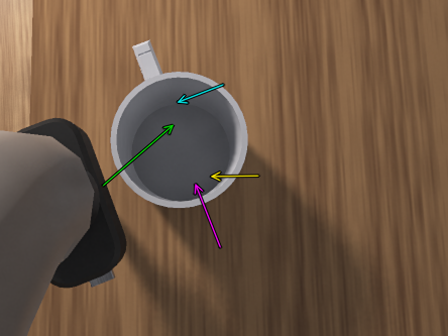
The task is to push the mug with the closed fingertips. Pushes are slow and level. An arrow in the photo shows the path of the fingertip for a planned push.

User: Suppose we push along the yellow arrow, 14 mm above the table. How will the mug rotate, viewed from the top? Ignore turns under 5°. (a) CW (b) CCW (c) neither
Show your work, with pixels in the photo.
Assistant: The push goes from (258, 175) to (211, 176).
In the photo, it goes mostly left.
The center of mass is at (177, 139).
The push's line passes below the center of mass.
Pushing left, below the center of mass, turns it clockwise.
Answer: a
